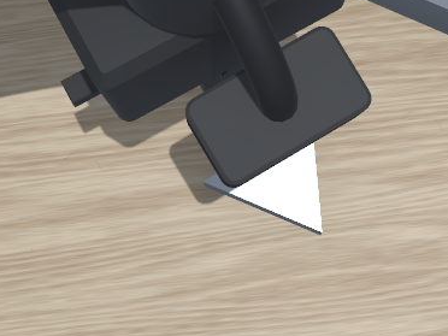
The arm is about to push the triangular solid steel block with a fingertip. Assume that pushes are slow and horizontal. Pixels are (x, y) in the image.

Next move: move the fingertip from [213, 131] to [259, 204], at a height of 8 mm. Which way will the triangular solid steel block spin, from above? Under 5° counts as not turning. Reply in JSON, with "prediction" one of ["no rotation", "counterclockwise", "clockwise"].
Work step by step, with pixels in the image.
In the image, it goes mostly down.
The center of mass is at [278, 178].
The push's line passes left of the center of mass.
Pushing down, left of the center of mass, turns it counterclockwise.
Answer: {"prediction": "counterclockwise"}
